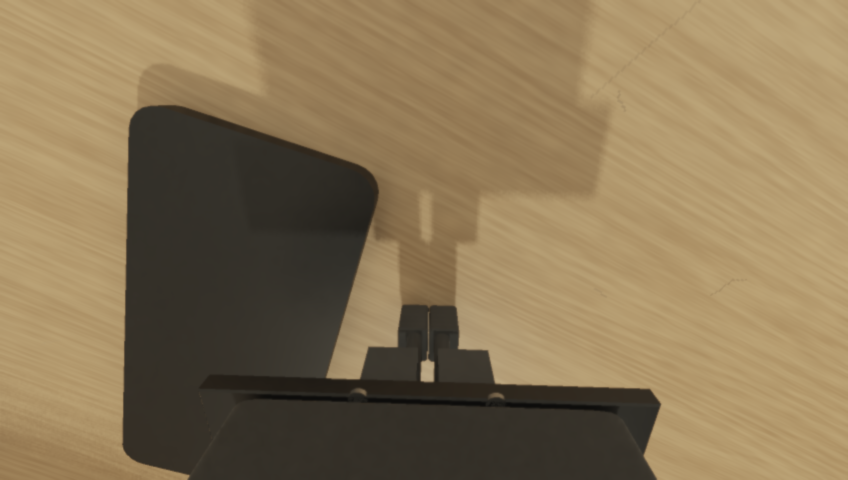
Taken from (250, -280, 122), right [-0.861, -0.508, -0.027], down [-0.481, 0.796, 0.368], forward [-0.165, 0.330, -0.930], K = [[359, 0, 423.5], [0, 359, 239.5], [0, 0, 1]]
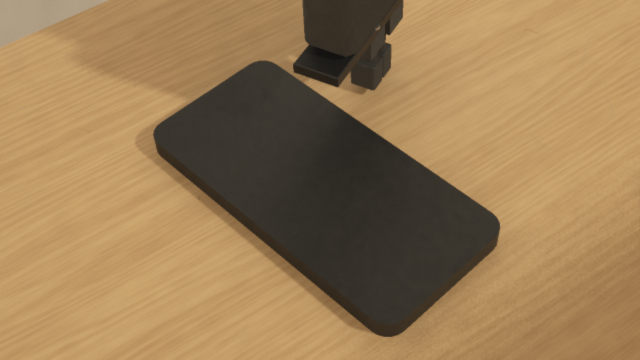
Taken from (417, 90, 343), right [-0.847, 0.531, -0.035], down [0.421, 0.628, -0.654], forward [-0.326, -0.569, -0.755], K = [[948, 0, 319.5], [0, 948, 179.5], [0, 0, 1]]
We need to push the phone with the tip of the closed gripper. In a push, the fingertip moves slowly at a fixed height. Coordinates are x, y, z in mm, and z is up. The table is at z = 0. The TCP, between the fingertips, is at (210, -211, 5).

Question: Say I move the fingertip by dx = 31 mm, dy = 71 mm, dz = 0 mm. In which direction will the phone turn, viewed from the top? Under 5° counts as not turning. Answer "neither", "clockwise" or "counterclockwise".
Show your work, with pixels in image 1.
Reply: The push goes from (428, 320) to (284, 405).
In image 1, it goes mostly left.
The center of mass is at (234, 337).
The push's line passes below the center of mass.
Pushing left, below the center of mass, turns it clockwise.
Answer: clockwise
